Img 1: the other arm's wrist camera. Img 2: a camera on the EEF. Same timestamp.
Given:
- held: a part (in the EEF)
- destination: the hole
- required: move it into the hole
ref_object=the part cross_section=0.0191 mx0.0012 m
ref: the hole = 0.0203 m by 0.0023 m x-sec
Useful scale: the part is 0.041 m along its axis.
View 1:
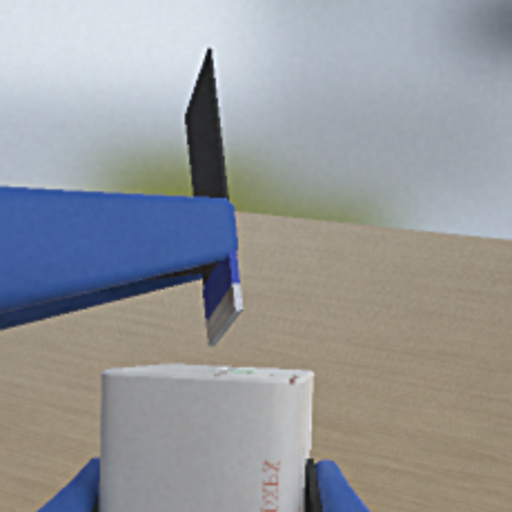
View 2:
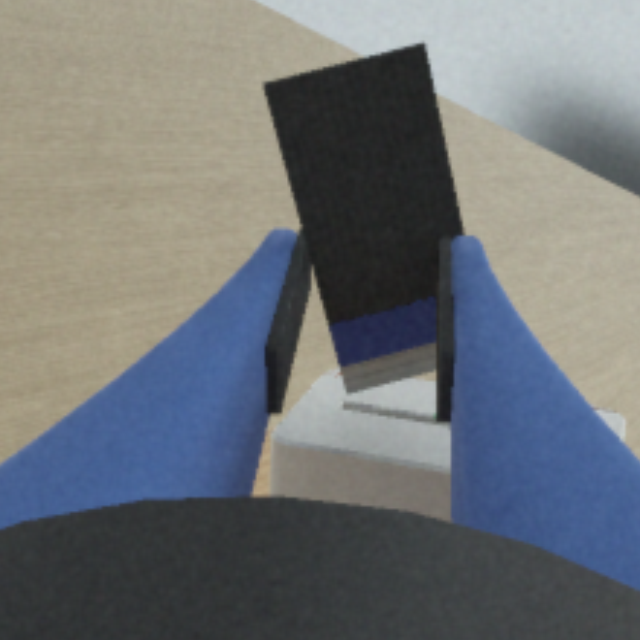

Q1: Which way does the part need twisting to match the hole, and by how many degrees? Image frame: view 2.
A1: Clockwise, 22.4°

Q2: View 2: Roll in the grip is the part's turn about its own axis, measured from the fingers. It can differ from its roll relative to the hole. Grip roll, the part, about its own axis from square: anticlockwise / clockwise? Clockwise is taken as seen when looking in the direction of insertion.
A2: anticlockwise

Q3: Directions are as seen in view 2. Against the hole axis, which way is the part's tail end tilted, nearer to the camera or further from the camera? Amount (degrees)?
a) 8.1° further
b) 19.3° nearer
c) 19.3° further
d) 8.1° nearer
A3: d

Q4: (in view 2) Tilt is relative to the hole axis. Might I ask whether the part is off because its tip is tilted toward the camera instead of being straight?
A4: No

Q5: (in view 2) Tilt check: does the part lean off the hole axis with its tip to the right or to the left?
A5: right
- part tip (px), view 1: [224, 329]
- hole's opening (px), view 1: [226, 369]
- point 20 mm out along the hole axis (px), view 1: [231, 240]
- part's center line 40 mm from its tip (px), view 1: [197, 91]
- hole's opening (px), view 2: [414, 416]
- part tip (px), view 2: [417, 373]
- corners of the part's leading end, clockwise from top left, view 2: [345, 390], [487, 352], [490, 356], [346, 394]
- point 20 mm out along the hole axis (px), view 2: [426, 270]
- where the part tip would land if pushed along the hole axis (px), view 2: [414, 418]
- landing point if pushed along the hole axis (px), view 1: [223, 369]
